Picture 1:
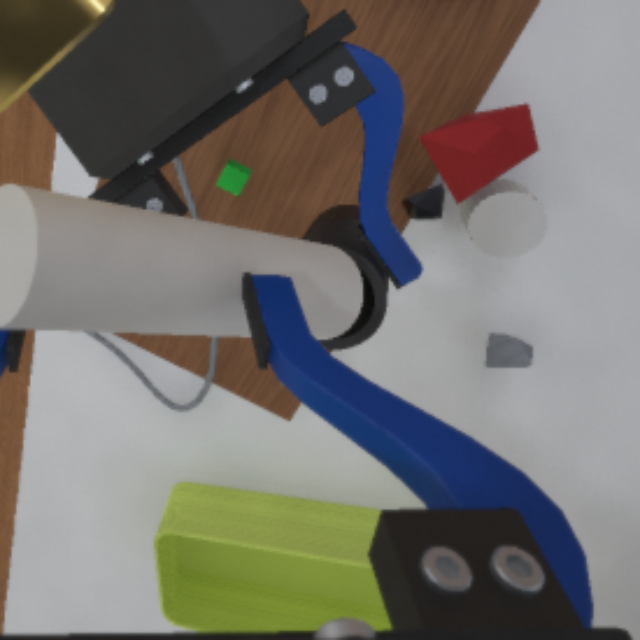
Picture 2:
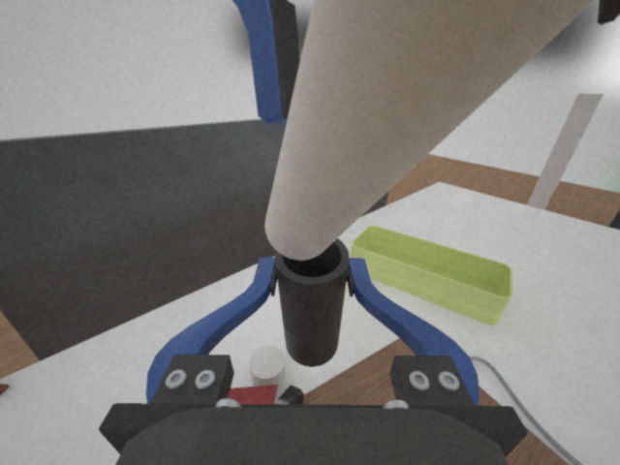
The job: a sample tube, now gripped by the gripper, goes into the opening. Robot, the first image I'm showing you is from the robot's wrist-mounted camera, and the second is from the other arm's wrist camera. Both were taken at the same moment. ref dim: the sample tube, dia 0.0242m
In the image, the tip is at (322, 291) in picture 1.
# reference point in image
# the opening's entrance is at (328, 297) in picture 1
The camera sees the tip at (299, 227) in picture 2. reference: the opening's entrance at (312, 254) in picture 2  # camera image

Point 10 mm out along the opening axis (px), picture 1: (324, 308)
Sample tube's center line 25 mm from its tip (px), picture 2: (317, 196)
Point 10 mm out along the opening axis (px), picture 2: (312, 236)
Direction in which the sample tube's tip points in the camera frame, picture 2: [-0.23, 0.32, 0.92]
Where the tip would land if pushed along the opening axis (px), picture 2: (300, 265)
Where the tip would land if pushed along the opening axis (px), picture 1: (330, 272)

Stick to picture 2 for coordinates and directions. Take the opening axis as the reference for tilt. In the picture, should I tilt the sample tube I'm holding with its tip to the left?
No

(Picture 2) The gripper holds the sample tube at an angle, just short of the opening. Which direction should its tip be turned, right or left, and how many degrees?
Right, 13 degrees

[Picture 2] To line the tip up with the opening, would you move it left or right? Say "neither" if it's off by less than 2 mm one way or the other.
Right

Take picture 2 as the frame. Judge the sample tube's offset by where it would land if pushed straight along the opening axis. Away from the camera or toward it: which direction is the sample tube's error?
Toward the camera.

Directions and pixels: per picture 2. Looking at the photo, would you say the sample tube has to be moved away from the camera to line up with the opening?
Yes

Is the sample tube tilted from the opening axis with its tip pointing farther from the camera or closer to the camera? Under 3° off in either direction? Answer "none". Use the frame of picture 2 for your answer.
Farther

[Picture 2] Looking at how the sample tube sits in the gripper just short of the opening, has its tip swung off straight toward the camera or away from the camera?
Its tip has swung 31° away from the camera.
